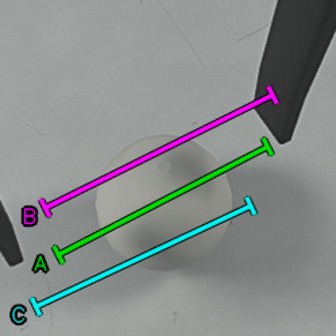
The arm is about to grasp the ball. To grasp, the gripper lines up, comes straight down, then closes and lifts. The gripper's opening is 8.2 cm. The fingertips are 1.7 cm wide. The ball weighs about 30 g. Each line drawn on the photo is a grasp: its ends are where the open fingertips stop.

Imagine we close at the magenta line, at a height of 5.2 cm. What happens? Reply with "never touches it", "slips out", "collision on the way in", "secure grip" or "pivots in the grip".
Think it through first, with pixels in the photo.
Open fingertips: (45, 208) and (272, 95)
Way in: clear.
Between the pads: nothing. They close 0.6 cm short of it.
Answer: never touches it
